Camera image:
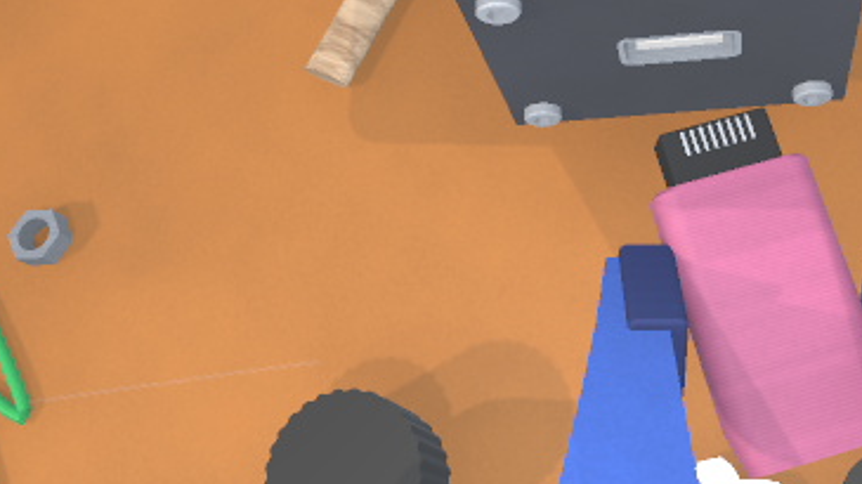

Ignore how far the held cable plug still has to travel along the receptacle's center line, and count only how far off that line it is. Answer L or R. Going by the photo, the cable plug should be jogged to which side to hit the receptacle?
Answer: L

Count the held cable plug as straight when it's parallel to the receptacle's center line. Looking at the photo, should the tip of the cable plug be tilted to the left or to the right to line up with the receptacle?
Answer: To the right.

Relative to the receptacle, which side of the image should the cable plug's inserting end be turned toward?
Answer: Right

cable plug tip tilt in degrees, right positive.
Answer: -14

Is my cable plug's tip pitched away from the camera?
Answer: No.
